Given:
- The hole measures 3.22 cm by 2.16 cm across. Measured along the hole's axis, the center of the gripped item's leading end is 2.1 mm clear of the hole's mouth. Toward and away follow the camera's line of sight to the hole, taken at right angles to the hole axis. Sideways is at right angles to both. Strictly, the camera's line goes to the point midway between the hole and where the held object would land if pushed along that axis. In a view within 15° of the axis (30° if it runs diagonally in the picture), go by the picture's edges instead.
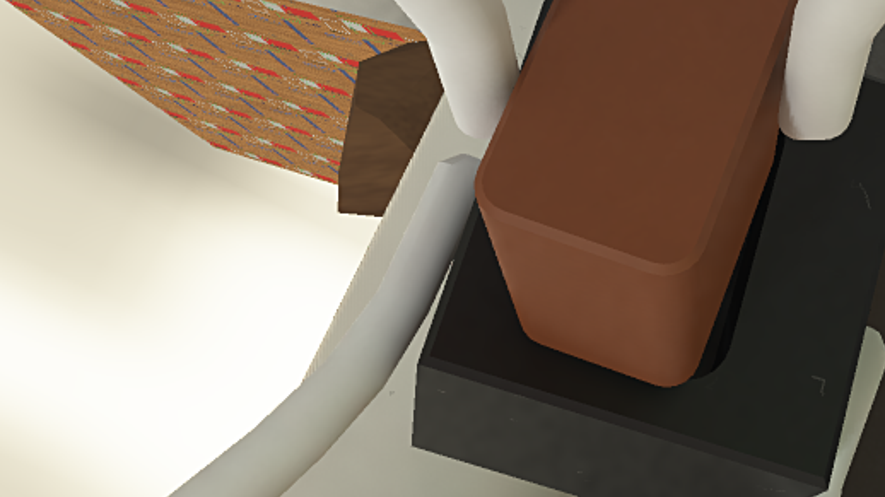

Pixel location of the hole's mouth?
(657,210)
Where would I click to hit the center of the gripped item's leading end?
(650,233)
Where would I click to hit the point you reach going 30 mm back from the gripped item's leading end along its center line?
(644,110)
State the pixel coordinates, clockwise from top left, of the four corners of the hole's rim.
(601,40), (795,104), (718,392), (507,327)
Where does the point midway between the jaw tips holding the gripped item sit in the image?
(653,118)
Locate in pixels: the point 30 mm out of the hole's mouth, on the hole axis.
(717,103)
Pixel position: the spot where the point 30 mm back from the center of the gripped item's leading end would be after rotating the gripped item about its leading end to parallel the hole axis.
(709,128)
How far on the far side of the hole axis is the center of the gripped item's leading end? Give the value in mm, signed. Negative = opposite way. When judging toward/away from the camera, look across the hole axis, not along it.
-3.2
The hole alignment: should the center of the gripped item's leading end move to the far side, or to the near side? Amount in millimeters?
Far side, 3.2 mm
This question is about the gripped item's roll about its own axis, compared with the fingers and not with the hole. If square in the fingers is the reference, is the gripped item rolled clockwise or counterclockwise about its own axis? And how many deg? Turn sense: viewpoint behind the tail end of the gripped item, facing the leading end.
Clockwise, 20°
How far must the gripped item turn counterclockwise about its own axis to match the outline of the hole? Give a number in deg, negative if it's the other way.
5
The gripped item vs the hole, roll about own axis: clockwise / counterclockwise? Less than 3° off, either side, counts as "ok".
Clockwise
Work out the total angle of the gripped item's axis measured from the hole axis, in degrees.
10°
